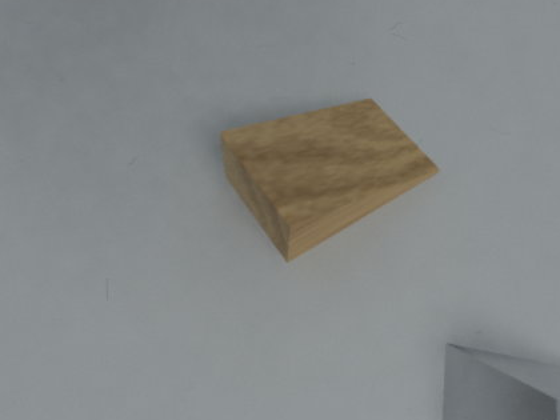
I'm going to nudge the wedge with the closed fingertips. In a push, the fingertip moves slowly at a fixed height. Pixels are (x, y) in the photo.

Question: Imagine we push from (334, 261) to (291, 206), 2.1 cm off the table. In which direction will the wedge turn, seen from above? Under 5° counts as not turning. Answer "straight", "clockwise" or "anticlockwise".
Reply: clockwise
